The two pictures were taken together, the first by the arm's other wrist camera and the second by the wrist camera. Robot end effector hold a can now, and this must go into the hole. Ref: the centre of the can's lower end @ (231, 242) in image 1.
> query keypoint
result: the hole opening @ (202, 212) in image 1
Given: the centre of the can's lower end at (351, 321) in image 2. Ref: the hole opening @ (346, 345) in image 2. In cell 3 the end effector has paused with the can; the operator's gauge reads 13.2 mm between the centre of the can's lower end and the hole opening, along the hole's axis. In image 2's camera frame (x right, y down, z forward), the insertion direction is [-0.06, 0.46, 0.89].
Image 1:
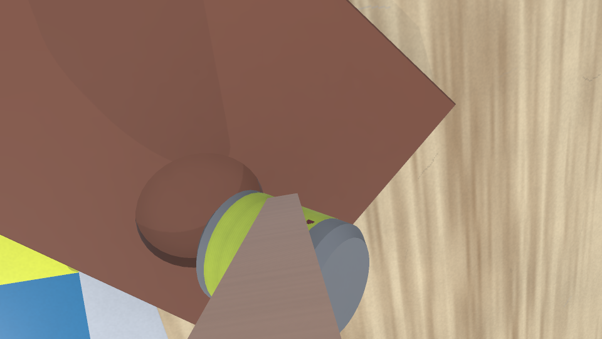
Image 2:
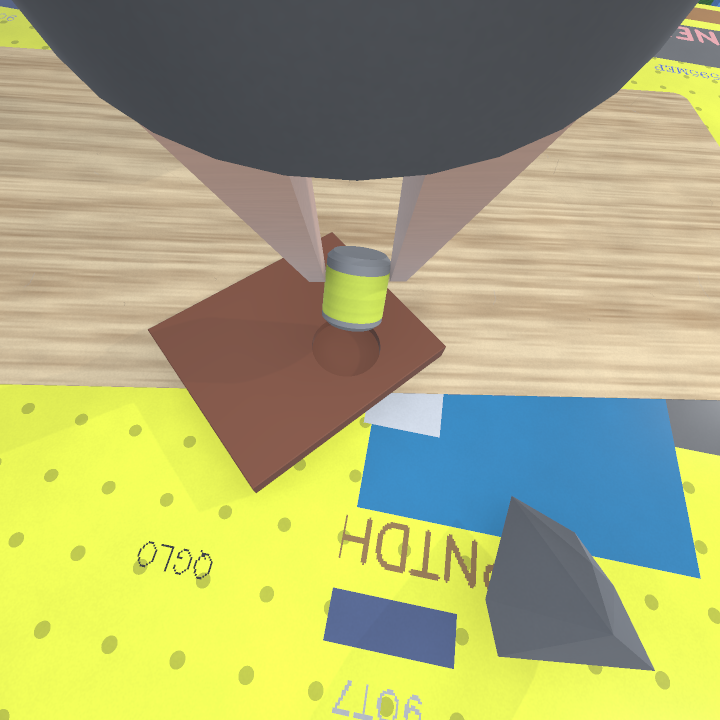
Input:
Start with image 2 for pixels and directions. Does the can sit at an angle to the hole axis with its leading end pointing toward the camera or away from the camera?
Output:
toward
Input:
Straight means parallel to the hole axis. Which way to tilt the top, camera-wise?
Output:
Toward the camera.
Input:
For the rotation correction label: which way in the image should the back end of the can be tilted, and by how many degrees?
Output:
Left, 2.1°
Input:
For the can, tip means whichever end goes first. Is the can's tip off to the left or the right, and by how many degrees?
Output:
The left, 2.1°
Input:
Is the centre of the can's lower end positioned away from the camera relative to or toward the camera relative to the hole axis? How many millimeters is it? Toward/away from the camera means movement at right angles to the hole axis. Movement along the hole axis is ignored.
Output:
away, 3.8 mm
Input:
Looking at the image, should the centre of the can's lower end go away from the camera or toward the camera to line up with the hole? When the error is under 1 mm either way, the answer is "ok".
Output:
toward
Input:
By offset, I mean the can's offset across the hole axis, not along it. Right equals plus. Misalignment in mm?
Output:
1.0 mm
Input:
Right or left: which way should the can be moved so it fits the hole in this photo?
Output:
left
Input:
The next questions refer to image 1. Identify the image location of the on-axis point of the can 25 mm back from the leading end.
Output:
(330, 285)
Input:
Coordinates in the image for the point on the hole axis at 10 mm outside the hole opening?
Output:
(210, 235)
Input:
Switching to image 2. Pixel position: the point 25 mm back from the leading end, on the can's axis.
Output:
(359, 258)
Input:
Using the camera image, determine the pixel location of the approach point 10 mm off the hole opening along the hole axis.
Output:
(347, 333)
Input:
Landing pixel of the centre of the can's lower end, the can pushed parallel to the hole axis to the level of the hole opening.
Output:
(349, 338)
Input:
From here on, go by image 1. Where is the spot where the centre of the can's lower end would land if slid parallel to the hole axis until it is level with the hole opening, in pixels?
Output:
(219, 212)
